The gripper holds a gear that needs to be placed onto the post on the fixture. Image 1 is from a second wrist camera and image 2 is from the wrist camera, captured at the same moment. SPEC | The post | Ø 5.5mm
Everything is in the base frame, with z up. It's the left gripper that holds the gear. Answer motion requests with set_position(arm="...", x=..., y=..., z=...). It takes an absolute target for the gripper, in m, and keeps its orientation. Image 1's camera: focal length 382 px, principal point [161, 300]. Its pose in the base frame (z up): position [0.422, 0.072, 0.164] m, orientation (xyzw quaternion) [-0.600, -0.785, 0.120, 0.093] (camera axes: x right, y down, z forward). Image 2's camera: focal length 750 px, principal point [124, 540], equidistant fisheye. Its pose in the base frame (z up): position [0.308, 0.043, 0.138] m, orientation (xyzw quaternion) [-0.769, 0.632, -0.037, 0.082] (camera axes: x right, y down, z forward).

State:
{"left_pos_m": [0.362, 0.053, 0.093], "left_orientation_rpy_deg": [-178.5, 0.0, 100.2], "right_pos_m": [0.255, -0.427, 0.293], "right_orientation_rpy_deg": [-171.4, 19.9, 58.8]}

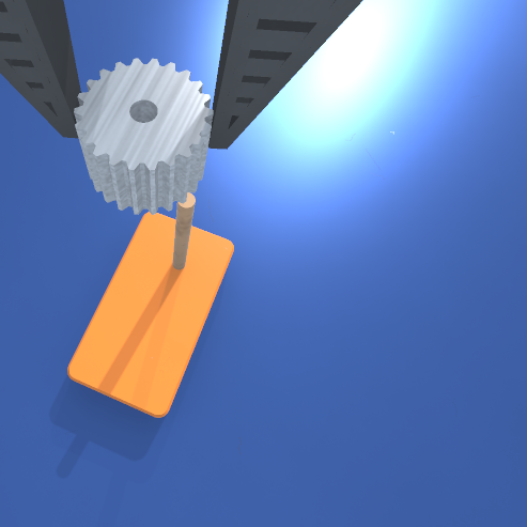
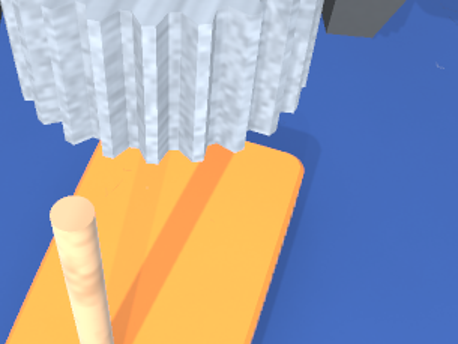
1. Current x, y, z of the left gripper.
[0.362, 0.053, 0.093]
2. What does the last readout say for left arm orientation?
[-178.5, 0.0, 100.2]
